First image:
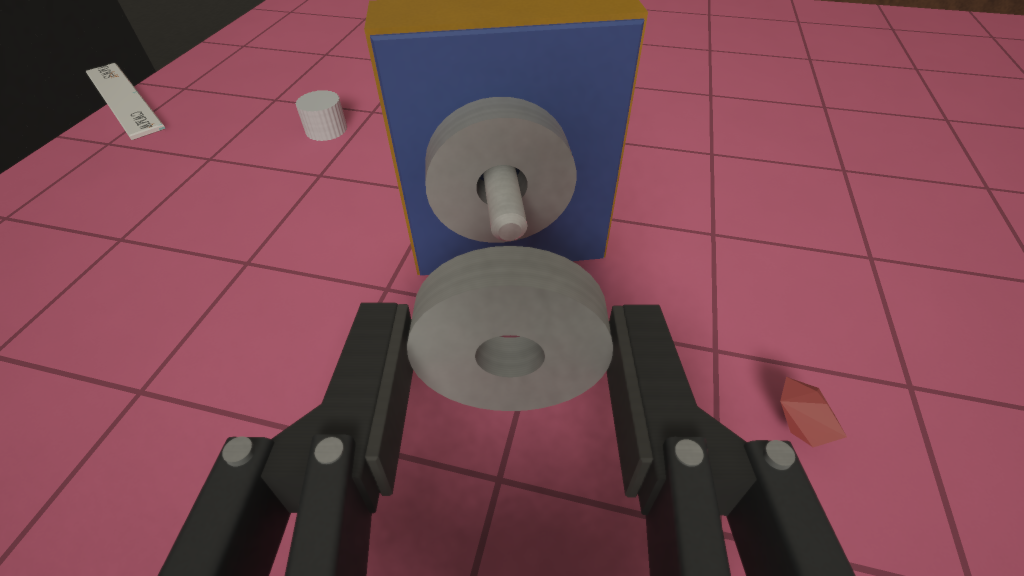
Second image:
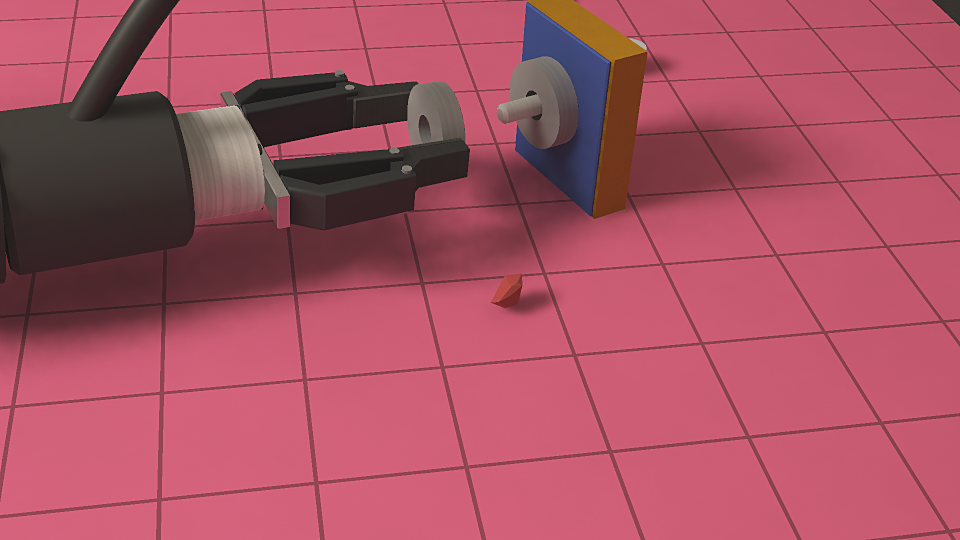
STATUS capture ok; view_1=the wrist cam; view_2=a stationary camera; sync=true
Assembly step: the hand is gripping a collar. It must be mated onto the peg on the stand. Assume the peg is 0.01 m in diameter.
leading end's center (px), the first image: [510, 317]
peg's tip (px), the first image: [510, 232]
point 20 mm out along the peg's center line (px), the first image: [519, 286]
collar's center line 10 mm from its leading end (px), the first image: [510, 351]
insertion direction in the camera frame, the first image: [-0.12, -0.74, 0.66]
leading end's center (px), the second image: [446, 127]
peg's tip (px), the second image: [499, 114]
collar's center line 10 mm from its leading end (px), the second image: [427, 130]
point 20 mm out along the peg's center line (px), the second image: [464, 124]
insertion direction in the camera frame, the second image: [0.85, -0.29, 0.44]
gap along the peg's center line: 28.1 mm
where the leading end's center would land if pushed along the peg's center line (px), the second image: [496, 113]
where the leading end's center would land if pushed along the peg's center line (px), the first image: [498, 236]
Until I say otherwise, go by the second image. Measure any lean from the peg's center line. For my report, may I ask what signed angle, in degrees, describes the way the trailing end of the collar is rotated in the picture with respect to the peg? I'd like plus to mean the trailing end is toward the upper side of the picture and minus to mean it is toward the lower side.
+6°
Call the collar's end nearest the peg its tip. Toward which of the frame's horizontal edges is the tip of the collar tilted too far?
Toward the bottom edge
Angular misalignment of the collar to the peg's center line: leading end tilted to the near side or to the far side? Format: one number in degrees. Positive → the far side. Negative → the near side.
-4
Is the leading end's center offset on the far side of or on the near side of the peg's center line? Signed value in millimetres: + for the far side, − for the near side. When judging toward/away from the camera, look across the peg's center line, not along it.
3.3
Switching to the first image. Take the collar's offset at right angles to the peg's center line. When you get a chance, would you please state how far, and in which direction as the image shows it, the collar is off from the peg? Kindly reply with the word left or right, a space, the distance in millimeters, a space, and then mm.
left 3.4 mm
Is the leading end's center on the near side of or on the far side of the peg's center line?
far side
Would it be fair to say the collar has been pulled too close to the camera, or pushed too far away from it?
pushed
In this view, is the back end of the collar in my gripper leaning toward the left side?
Yes
